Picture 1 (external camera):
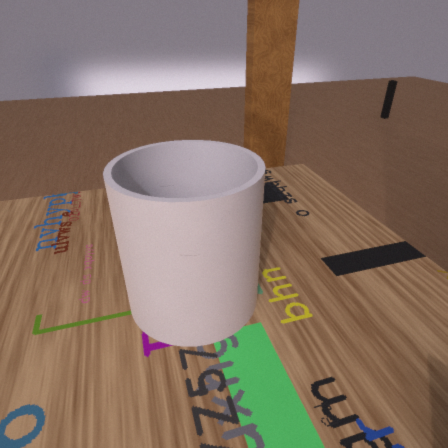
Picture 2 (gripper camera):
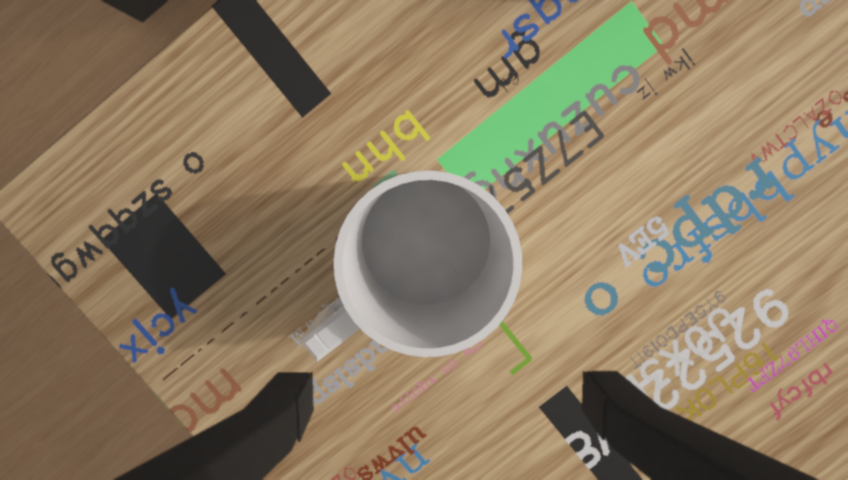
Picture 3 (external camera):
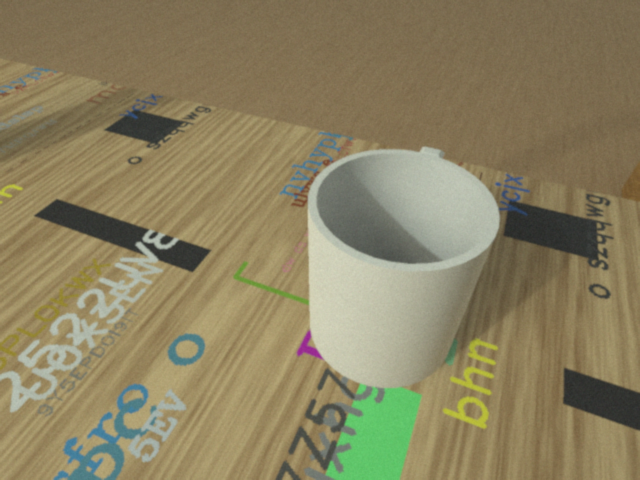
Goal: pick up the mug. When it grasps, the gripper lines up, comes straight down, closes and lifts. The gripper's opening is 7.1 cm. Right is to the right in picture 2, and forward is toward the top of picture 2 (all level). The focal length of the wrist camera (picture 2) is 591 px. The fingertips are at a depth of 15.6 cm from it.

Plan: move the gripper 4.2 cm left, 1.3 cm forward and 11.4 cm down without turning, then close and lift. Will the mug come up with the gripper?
Yes

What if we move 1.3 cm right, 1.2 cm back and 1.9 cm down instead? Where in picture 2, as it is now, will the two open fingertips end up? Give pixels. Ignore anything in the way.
(370, 405) and (607, 404)

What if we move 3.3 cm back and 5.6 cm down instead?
(342, 422) and (537, 421)
